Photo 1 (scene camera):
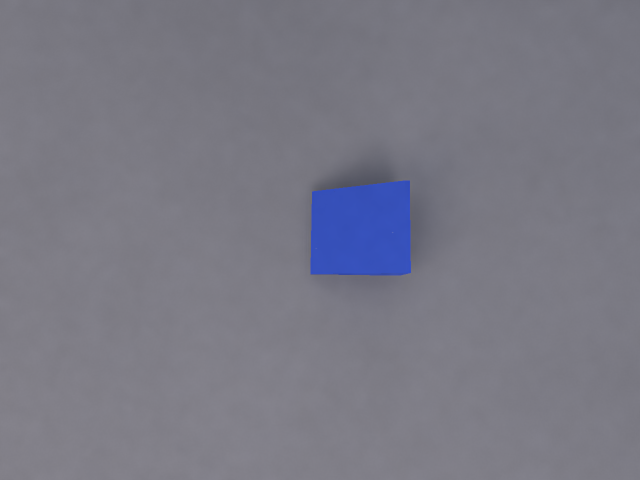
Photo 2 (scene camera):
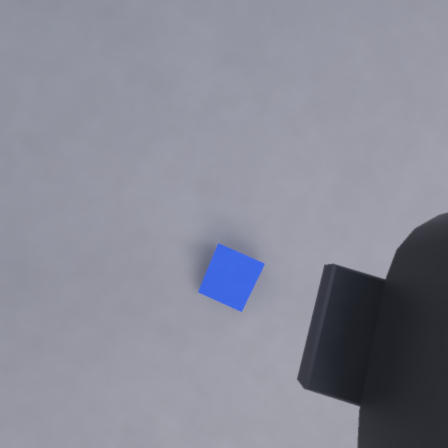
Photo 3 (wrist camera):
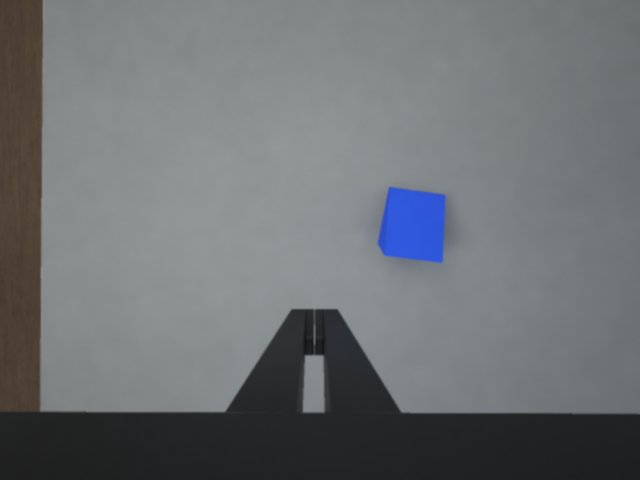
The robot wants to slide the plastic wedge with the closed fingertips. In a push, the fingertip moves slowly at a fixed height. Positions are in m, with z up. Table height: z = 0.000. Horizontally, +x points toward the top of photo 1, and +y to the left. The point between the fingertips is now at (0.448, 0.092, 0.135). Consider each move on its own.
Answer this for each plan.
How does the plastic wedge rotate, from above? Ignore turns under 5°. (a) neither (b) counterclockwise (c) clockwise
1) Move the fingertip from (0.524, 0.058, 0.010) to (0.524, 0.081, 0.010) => b
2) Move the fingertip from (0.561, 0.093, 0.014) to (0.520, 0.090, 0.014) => a
